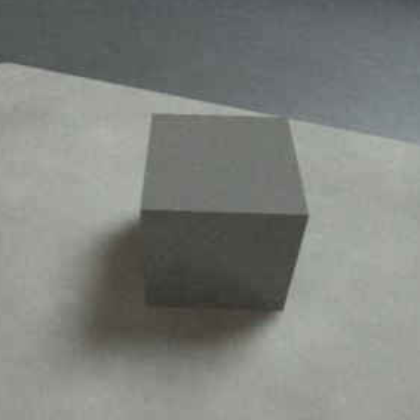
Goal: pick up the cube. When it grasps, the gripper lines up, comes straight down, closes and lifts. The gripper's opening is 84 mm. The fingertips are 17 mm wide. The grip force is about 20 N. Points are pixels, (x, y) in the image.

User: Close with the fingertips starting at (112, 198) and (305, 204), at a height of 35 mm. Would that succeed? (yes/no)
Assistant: yes
